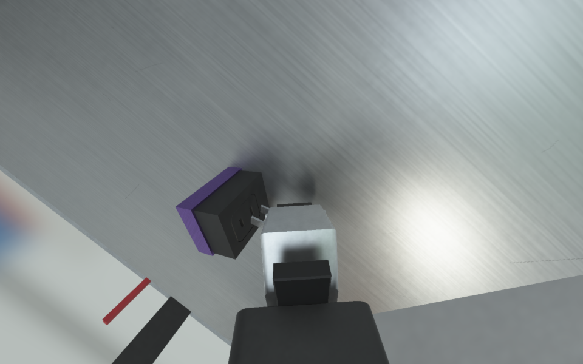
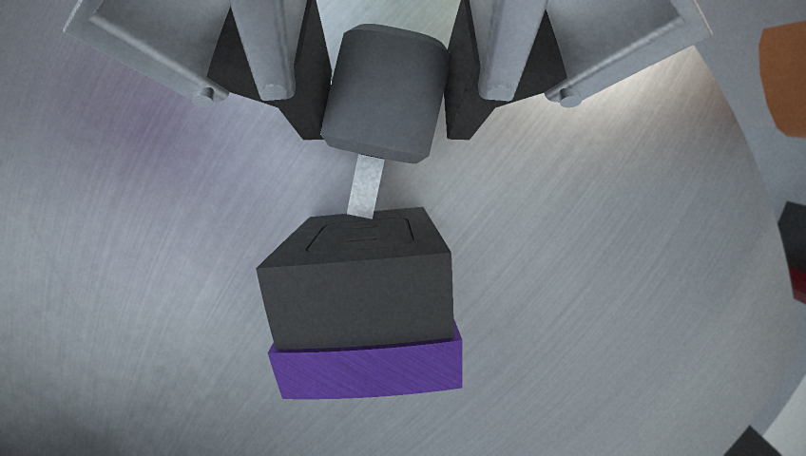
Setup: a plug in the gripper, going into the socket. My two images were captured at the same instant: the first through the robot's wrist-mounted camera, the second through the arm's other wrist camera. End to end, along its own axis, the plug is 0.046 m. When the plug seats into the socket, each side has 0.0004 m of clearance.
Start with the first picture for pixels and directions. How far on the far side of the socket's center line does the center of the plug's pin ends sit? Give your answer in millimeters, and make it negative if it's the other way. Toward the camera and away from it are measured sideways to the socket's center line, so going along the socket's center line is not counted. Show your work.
The first picture: leading end at (255, 213), socket at (247, 217)
The second picture: leading end at (361, 211), socket at (362, 232)
Let g be the gap along the axis, d the offset away from the first picture's camera, and s the offset downward in the first picture
s ≈ -3.5 mm
In the first picture it looks 5.6 mm out along the axis: 0.84 g + 0.54 d + 0.01 s = 5.6
In the second picture it looks 0.3 mm across the axis (right is positive): 0.78 d + 0.63 s = 0.3
Solving: g = 4.6 mm, d = 3.2 mm
Final answer: 3.2
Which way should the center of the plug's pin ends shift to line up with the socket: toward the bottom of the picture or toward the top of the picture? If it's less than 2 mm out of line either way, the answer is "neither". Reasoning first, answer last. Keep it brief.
Leading end at (255, 213), socket at (247, 217)
Gap along the axis ≈ 4.6 mm
Pushed straight in, it lands at (250, 212)
Its miss has a component of 5.0 px toward the top of the picture
Scale that way ≈ 1.42 px/mm
Offset = 5.0 / 1.42 = 3.5 mm
Final answer: Down
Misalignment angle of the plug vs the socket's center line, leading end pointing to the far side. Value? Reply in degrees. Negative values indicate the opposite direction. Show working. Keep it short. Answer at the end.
If it were straight, the plug would be seen about 59° from end-on
It's seen about 70° from end-on
Its rear end leans 70 - 59 = 11° to the far side, so its leading end points to the near side
Final answer: -11
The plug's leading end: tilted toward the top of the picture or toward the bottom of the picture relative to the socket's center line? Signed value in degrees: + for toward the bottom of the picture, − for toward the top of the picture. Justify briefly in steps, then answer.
Leading end at (255, 213)
10 mm back along its center line: (268, 219)
If it were straight, that would be at (268, 215)
The difference has a component of 3.4 px toward the bottom of the picture
At about 1.45 px/mm, that's 3.4 / 1.45 = 2.3 mm
Its rear end leans asin(2.3 / 10) = 13° that way, so its leading end points toward the top of the picture
Final answer: -13
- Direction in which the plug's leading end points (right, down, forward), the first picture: [-0.90, -0.36, 0.25]
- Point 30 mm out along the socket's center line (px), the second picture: (350, 111)
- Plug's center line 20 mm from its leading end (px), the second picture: (377, 135)
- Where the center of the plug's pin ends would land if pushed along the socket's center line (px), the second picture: (363, 228)
